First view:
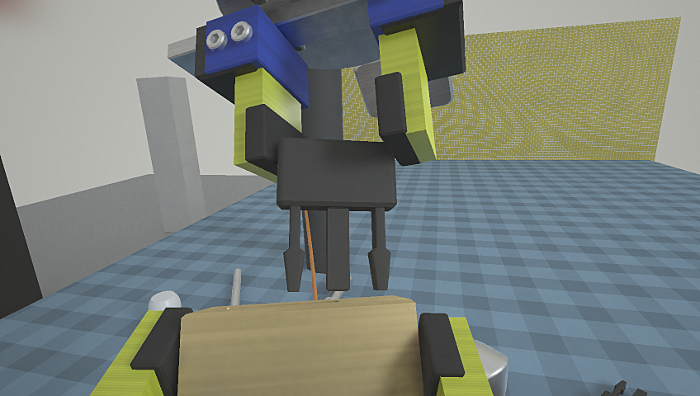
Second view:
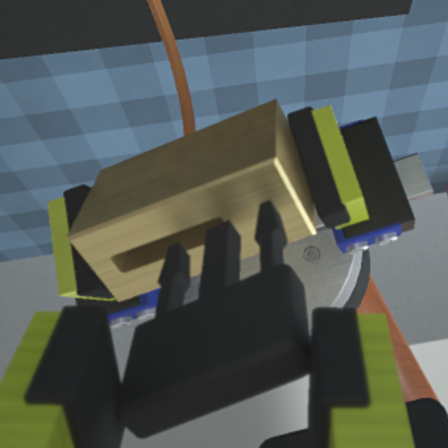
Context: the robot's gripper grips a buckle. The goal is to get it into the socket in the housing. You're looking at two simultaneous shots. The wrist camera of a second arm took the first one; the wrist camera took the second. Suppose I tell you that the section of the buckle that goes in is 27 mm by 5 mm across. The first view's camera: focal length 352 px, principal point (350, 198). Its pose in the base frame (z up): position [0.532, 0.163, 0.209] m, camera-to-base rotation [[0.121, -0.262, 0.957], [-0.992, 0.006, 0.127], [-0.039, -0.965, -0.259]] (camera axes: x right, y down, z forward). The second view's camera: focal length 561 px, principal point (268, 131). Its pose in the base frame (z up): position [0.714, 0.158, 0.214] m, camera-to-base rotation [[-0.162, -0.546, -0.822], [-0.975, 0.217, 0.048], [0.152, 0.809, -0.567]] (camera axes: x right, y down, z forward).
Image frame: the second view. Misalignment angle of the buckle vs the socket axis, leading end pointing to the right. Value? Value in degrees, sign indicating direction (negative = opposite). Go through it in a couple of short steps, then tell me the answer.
Leading end at (224, 231)
30 mm back along its center line: (214, 349)
If it were straight, that would be at (208, 352)
The difference has a component of 5.9 px to the right
At about 6.28 px/mm, that's 5.9 / 6.28 = 0.9 mm
Its rear end leans asin(0.9 / 30) = 2° that way, so its leading end points to the left
So: -2

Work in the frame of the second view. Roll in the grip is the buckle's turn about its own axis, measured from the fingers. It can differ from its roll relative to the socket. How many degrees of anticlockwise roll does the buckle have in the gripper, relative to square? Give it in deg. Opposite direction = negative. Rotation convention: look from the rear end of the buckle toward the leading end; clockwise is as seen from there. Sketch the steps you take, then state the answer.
Across its leading end, its midline runs from (174, 254) to (275, 207)
Square in the fingers, that would run from (164, 232) to (282, 230)
So it's rolled about 28° anticlockwise
So: 28

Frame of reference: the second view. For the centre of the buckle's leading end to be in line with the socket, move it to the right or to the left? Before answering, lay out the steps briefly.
Leading end at (224, 231), socket at (169, 246)
Gap along the axis ≈ 2.4 mm
Pushed straight in, it lands at (225, 224)
Its miss has a component of 50.0 px to the right
Scale that way ≈ 4.72 px/mm
Offset = 50.0 / 4.72 = 10.6 mm
So: Left

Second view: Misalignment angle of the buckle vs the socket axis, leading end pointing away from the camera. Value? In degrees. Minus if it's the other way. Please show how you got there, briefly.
Leading end at (224, 231)
30 mm back along its center line: (214, 349)
If it were straight, that would be at (208, 352)
The difference has a component of 3.8 px nearer to the camera
At about 4.32 px/mm, that's 3.8 / 4.32 = 0.9 mm
Its rear end leans asin(0.9 / 30) = 2° that way, so its leading end points further from the camera
So: 2

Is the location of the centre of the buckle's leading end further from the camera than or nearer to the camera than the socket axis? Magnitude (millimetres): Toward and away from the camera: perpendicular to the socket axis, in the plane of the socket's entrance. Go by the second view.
8.4 mm nearer

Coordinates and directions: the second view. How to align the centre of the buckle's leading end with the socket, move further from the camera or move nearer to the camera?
Further

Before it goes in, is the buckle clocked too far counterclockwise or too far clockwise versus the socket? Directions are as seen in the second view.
counterclockwise

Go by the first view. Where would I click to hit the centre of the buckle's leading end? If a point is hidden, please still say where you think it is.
(337, 290)

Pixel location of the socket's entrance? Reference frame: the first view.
(282, 304)

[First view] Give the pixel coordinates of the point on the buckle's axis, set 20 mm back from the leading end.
(337, 211)

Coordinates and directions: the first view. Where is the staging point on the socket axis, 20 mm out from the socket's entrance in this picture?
(280, 222)

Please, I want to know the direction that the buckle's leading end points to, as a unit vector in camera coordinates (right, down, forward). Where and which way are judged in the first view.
[0.01, 0.97, -0.23]

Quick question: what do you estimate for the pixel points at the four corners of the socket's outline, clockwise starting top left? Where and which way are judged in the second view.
(109, 257), (220, 216), (232, 234), (122, 273)

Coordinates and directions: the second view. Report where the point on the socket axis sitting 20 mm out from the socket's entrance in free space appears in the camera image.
(151, 317)

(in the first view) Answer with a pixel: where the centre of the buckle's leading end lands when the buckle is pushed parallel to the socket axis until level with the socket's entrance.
(338, 301)
